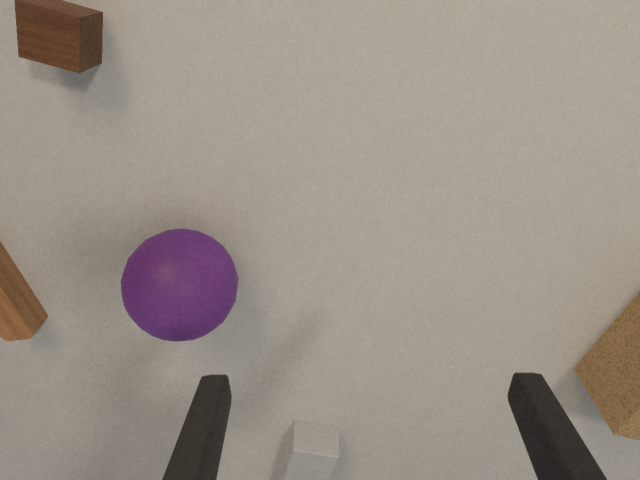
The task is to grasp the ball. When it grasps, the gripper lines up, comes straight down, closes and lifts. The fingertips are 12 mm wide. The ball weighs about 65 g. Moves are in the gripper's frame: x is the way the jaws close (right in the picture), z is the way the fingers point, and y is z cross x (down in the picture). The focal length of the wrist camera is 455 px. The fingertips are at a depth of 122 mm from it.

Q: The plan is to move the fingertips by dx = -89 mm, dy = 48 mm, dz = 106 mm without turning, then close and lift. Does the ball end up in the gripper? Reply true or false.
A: true

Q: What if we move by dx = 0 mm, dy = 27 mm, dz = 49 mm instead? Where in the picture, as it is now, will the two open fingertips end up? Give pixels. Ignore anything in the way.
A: [260, 334] and [453, 332]

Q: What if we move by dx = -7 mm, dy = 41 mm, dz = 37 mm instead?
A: [242, 382] and [437, 381]

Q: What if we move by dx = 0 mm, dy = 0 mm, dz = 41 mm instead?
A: [250, 292] and [468, 289]

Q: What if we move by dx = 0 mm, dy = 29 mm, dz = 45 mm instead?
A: [260, 345] and [454, 343]

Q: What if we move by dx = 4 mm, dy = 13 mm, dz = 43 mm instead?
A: [267, 317] and [473, 315]

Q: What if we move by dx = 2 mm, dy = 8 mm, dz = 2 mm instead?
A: [240, 400] and [507, 399]

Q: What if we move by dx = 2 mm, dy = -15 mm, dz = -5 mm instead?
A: [225, 359] and [537, 357]
